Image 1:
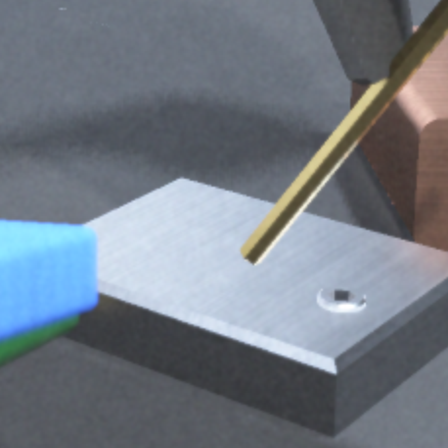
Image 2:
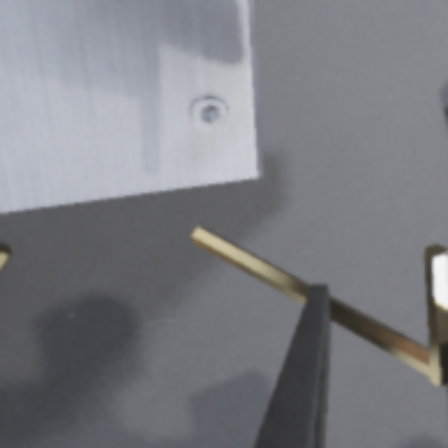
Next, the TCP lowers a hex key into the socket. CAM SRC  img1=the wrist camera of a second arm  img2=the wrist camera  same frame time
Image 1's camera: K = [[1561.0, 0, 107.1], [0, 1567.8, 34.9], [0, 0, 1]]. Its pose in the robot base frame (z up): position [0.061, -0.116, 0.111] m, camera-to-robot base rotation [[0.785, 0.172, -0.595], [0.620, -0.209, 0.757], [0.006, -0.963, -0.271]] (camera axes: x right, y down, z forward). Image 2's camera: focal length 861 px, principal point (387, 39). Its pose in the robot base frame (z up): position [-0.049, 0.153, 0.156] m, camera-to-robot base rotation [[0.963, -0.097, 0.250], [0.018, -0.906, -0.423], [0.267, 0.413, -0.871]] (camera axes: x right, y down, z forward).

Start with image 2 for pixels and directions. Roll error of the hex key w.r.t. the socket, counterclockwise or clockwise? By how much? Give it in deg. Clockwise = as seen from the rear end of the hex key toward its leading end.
Hard to tell from this view: probably between 20° clockwise and 14° counterclockwise. I'd look again from closer, or from another side.
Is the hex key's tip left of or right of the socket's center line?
left
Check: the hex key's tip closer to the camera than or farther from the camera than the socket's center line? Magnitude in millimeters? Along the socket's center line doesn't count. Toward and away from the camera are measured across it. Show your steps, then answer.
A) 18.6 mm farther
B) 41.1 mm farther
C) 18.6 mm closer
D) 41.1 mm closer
Image 2: leading end at (198, 235), socket at (210, 114)
Image 1: leading end at (249, 256), socket at (341, 295)
Let g be the gap along the axis, d the offset away from image 2's camera, and s the offset to the right in image 2
s ≈ -5.3 mm
In image 2 it looks 21.7 mm out along the axis: 0.5 g + 0.87 d + 0.03 s = 21.7
In image 1 it looks 4.3 mm out along the axis: 0.91 g - 0.38 d - 0.18 s = 4.3
Solving: g = 11.4 mm, d = 18.6 mm
Answer: A
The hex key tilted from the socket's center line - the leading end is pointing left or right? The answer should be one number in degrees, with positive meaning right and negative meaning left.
-33
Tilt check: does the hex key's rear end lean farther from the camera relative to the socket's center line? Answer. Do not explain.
no
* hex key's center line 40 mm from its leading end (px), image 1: (421, 44)
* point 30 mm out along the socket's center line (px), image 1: (351, 100)
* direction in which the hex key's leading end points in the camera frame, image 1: [-0.50, 0.73, 0.47]
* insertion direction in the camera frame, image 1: [-0.01, 0.96, 0.27]
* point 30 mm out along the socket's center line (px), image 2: (226, 206)
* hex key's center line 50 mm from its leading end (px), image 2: (405, 348)
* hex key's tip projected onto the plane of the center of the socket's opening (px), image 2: (194, 199)
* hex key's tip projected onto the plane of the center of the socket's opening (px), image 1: (246, 332)
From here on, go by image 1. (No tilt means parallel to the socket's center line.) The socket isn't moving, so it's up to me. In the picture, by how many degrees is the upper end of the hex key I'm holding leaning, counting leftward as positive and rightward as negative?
-32°
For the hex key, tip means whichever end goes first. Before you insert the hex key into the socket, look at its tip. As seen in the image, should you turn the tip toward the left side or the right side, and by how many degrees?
The right side, 32 degrees
